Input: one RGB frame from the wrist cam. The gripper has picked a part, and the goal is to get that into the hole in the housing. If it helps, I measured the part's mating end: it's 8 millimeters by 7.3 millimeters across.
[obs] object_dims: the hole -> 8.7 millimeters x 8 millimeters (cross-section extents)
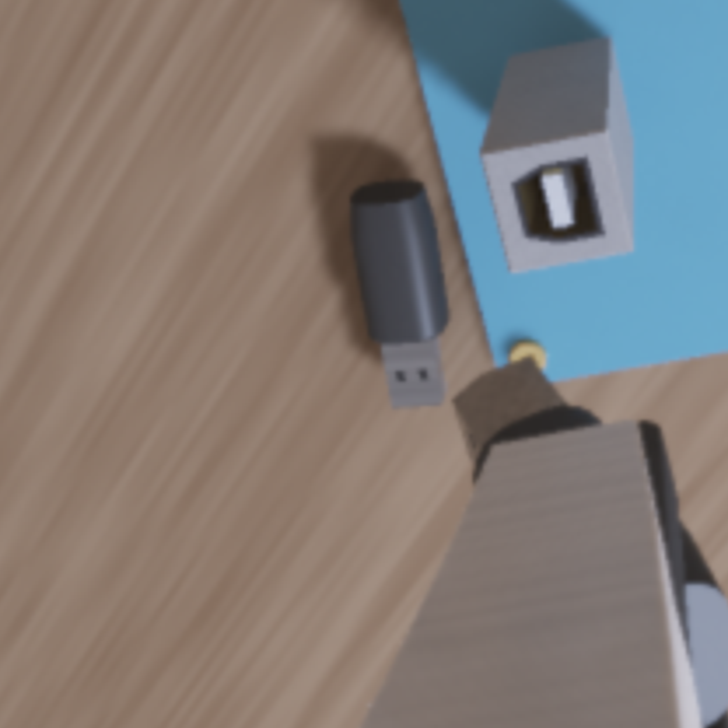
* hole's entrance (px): (557, 203)
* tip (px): (500, 409)
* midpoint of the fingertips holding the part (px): (612, 601)
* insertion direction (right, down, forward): [0.01, -0.33, 0.94]
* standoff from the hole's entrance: 44.7 mm
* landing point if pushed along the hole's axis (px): (536, 205)

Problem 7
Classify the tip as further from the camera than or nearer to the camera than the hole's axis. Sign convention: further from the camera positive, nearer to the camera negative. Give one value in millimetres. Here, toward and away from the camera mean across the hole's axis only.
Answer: 0.7

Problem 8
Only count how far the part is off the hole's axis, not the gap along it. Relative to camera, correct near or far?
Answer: Near

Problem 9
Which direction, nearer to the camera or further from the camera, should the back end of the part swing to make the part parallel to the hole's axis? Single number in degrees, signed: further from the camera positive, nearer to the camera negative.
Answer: 7.3

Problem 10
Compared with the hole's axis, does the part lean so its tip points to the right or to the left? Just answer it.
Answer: left

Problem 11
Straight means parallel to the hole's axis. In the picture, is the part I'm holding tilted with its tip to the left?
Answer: Yes

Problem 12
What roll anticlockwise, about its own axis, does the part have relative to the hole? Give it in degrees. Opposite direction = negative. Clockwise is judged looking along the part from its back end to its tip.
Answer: 1.1
